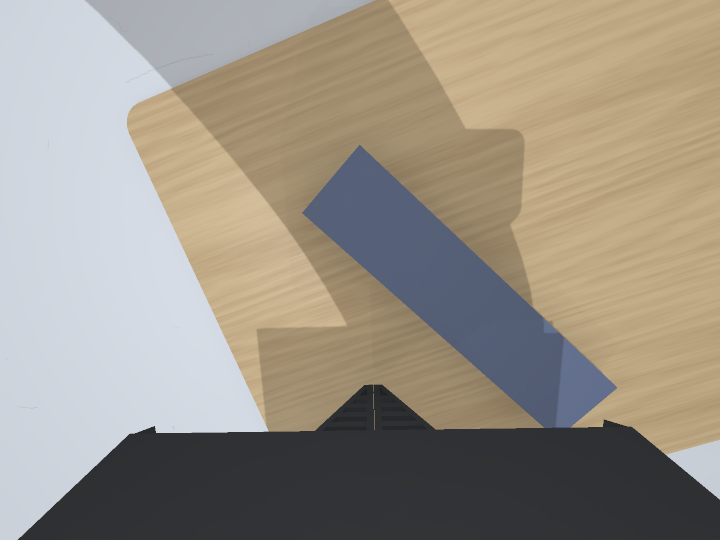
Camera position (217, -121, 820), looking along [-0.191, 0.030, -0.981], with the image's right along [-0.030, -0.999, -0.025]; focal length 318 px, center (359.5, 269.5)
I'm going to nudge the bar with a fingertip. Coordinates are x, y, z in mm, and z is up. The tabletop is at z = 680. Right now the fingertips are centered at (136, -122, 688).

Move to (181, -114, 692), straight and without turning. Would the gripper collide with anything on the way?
No.

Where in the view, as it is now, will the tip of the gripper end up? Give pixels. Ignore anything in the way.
(351, 297)

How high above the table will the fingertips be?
12 mm

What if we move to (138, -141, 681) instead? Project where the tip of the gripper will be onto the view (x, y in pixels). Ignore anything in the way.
(413, 377)

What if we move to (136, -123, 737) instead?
(379, 477)

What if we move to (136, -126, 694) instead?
(384, 397)
